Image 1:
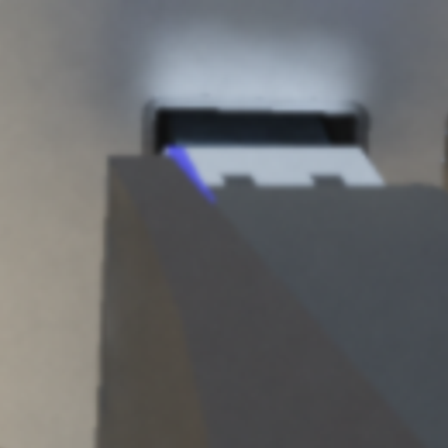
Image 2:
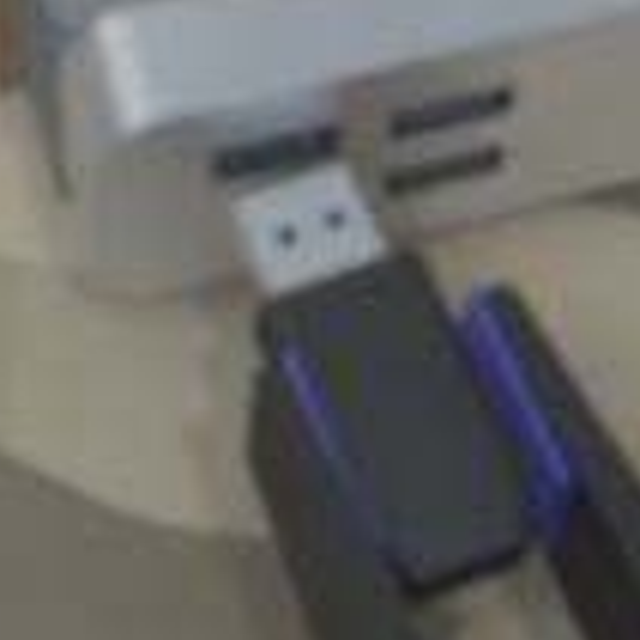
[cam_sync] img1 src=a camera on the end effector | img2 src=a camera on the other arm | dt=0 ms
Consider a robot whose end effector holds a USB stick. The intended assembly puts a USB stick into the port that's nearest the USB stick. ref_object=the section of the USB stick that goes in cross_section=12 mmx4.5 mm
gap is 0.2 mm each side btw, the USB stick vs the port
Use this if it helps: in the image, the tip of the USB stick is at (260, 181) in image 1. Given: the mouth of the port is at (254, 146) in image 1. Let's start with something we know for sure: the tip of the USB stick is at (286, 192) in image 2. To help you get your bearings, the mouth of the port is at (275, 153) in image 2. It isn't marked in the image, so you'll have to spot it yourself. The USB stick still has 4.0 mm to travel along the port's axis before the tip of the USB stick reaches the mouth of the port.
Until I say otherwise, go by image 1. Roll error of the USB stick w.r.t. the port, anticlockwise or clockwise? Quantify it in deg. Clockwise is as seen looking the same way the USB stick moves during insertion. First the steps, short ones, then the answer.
Across its tip, its midline runs from (162, 181) to (358, 180)
Matched to the port, that would run from (162, 181) to (358, 180)
So it's rolled about 0°
Answer: 0°
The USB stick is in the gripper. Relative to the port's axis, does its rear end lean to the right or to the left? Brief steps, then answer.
Tip at (260, 181)
30 mm back along its center line: (387, 388)
If it were straight, that would be at (319, 368)
The difference has a component of 58.6 px to the right
At about 19.75 px/mm, that's 58.6 / 19.75 = 3.0 mm
Its rear end leans asin(3.0 / 30) = 6° that way, so its tip points to the left
Answer: Right
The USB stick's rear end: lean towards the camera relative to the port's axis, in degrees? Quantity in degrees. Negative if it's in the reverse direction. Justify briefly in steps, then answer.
If it were straight, the USB stick would be seen about 19° from end-on
It's seen about 24° from end-on
Its rear end leans 24 - 19 = 5° further from the camera, so its tip points nearer to the camera
Answer: -5
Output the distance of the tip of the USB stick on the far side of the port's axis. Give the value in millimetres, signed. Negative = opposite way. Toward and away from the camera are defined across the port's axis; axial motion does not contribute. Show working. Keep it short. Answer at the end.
Image 1: tip at (260, 181), port at (254, 146)
Image 2: tip at (286, 192), port at (275, 153)
Let g be the gap along the axis, d the offset away from image 1's camera, and s the offset to the right in image 1
s ≈ -0.3 mm
In image 1 it looks 2.1 mm out along the axis: 0.32 g + 0.95 d = 2.1
In image 2 it looks 3.9 mm out along the axis: 0.87 g + 0.5 d - 0.06 s = 3.9
Solving: g = 4.0 mm, d = 0.9 mm
Answer: 0.9
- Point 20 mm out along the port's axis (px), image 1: (289, 257)
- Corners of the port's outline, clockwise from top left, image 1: (154, 105), (358, 111), (353, 187), (151, 180)
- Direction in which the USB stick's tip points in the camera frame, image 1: [0.01, -0.25, 0.97]
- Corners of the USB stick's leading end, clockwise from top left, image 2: (232, 200), (343, 161), (340, 183), (230, 222)
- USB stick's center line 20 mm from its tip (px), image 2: (367, 360)
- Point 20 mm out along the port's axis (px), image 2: (333, 324)
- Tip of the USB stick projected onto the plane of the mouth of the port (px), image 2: (275, 158)
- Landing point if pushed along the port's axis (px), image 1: (253, 160)
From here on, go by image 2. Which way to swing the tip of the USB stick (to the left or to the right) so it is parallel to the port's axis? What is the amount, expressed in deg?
Right, 6°
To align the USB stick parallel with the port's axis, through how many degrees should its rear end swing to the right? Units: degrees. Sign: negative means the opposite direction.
-6
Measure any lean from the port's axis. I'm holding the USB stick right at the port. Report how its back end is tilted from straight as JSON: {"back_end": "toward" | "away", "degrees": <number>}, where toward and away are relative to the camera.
{"back_end": "away", "degrees": 3}
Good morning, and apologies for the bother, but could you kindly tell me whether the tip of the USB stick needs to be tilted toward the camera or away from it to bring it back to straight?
Away
